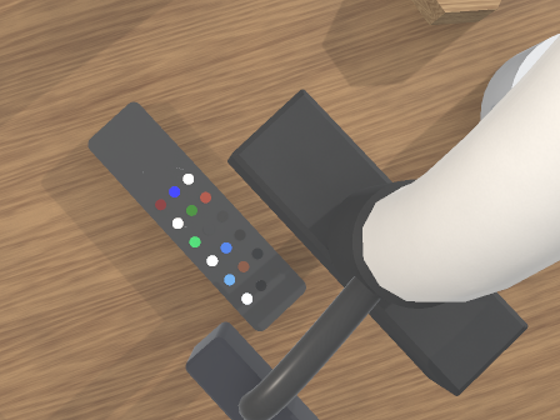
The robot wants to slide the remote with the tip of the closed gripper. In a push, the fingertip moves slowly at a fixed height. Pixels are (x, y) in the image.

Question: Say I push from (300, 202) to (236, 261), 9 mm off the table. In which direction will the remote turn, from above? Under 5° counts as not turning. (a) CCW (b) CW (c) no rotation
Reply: b
